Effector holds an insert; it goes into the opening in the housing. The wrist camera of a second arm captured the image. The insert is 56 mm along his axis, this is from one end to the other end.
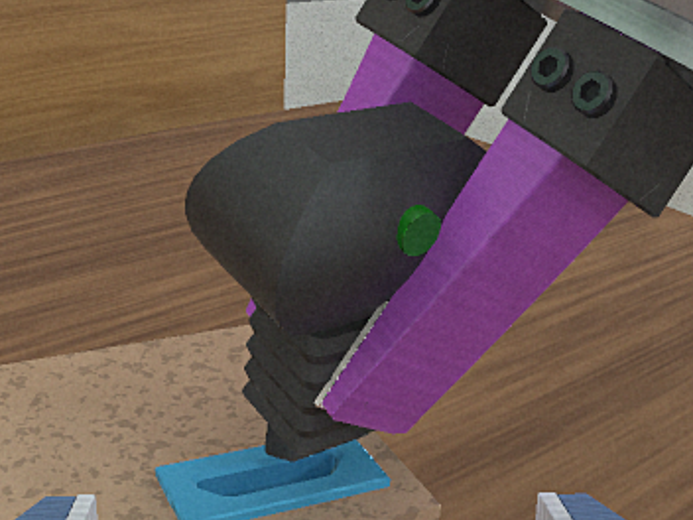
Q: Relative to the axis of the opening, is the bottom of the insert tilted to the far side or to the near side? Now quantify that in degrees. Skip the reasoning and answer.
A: 9 degrees to the far side

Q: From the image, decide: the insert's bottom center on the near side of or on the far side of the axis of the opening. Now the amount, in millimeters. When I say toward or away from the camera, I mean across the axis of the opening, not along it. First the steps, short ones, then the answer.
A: Bottom at [325, 441], opening at [272, 472]
Gap along the axis ≈ 3.1 mm
Pushed straight in, it lands at [325, 456]
Its miss has a component of 16.8 px to the far side
Scale that way ≈ 3.42 px/mm
Offset = 16.8 / 3.42 = 4.9 mm
=> 4.9 mm to the far side

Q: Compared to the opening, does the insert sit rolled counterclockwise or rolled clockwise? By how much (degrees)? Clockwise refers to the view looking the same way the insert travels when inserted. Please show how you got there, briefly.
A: Across its bottom, its midline runs from [273, 460] to [375, 424]
Matched to the opening, that would run from [268, 453] to [380, 430]
So it's rolled about 10° counterclockwise
=> 10 degrees counterclockwise

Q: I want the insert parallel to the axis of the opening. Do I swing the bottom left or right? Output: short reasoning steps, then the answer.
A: Bottom at [325, 441]
50 mm back along its center line: [368, 169]
If it were straight, that would be at [338, 147]
The difference has a component of 28.6 px right
At about 7.09 px/mm, that's 28.6 / 7.09 = 4.0 mm
Its rear end leans asin(4.0 / 50) = 5° that way, so its bottom points left
=> Right

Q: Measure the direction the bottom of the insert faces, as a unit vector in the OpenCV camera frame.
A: [-0.09, 0.82, 0.56]

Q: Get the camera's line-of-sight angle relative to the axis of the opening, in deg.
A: 55
